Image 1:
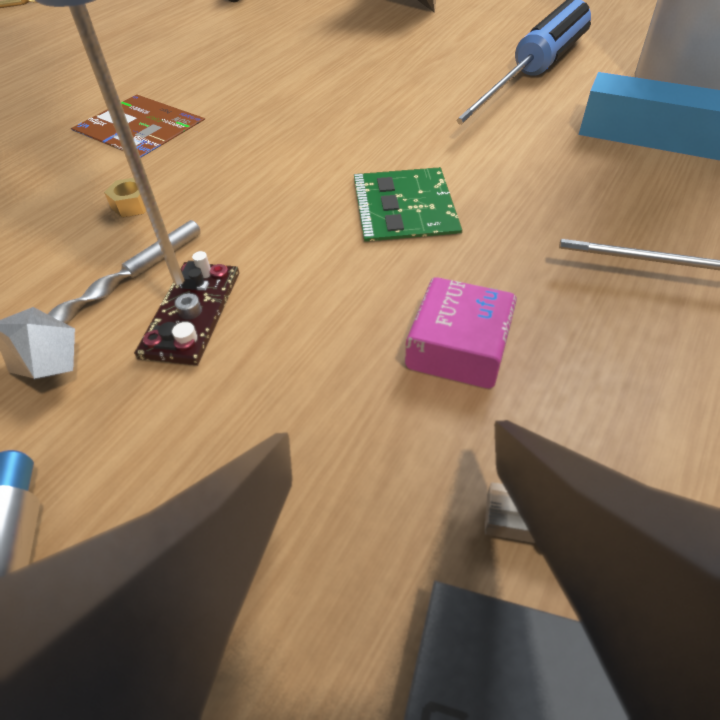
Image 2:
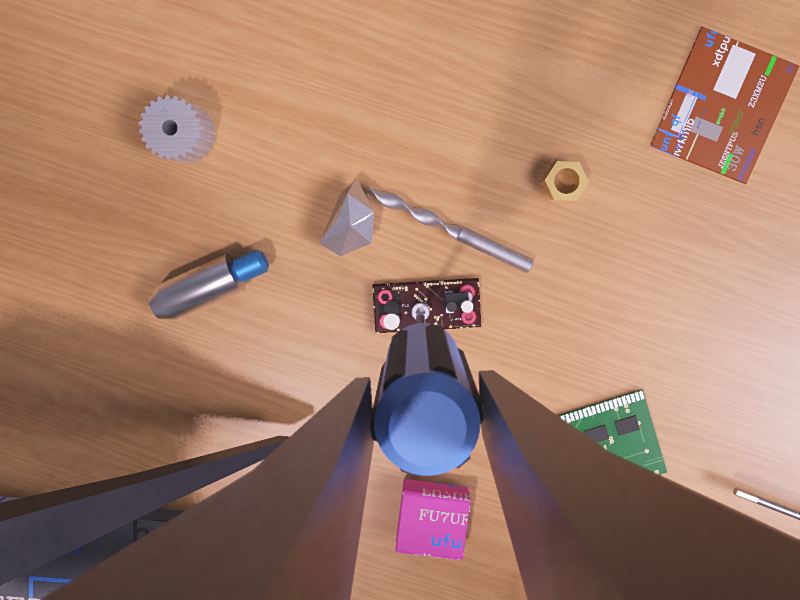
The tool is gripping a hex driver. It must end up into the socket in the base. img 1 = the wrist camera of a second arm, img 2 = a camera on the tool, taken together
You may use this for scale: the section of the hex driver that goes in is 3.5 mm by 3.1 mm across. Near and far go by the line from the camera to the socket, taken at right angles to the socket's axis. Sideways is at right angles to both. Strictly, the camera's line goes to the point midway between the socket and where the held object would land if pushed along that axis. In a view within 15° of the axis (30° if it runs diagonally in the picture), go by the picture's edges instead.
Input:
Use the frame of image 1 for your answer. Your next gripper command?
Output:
It's lined up and straight, so guide it straight in.
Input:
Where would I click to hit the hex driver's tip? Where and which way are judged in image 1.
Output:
(179, 281)
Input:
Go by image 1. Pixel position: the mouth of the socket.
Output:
(186, 300)
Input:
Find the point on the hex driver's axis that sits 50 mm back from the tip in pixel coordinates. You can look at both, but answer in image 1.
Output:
(126, 139)
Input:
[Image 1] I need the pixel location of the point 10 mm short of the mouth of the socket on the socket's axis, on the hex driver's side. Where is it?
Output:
(177, 278)
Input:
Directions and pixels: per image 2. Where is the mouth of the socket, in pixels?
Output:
(420, 312)
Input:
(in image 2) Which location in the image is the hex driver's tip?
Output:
(420, 315)
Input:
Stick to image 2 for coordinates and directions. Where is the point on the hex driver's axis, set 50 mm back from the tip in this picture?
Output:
(421, 336)
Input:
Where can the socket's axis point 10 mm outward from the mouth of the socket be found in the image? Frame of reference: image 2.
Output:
(420, 315)
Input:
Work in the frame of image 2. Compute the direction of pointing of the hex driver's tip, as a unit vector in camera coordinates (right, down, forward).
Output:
[0.02, -0.12, 0.99]
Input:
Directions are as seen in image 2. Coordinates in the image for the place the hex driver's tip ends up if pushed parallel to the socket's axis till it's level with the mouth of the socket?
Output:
(420, 312)
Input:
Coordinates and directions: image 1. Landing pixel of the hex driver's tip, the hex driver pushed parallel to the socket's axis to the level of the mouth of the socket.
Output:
(186, 300)
